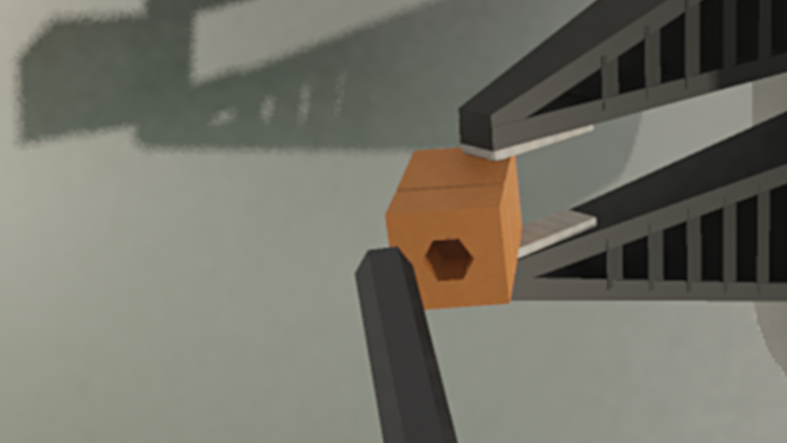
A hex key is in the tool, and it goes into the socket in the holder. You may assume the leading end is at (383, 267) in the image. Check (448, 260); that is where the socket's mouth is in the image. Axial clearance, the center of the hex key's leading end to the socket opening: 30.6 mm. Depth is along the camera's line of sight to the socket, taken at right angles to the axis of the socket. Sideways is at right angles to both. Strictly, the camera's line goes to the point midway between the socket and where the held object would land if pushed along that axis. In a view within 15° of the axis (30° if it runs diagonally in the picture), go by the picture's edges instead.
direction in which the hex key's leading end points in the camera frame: [-0.32, -0.41, 0.85]
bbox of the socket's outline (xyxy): [423, 238, 472, 281]
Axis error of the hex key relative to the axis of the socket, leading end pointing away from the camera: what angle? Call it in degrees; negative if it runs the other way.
-2
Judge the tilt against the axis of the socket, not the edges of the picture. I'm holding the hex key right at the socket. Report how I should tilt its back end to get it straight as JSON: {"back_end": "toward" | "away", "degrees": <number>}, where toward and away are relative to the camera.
{"back_end": "toward", "degrees": 2}
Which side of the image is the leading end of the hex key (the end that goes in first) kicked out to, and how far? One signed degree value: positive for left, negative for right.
17°
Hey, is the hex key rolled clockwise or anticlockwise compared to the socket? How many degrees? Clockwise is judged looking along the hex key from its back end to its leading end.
4 degrees clockwise
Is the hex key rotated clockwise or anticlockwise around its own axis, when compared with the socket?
clockwise
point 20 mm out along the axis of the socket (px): (424, 339)
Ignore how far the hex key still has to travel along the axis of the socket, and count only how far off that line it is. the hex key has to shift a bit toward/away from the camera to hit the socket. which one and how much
away, 12 mm
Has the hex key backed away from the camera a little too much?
No
